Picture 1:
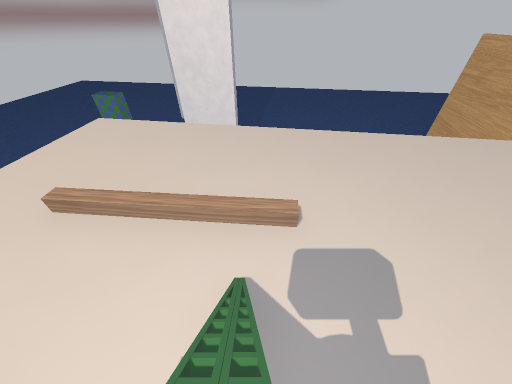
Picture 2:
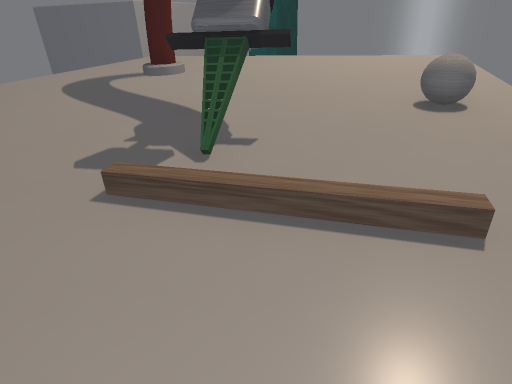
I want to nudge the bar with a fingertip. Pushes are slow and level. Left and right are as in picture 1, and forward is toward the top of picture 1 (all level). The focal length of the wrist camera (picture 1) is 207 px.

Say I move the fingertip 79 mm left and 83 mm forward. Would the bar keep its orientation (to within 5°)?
Yes.

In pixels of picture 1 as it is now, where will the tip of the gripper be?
(160, 197)

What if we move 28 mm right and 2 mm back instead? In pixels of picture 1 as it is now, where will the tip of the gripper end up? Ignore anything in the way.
(283, 287)
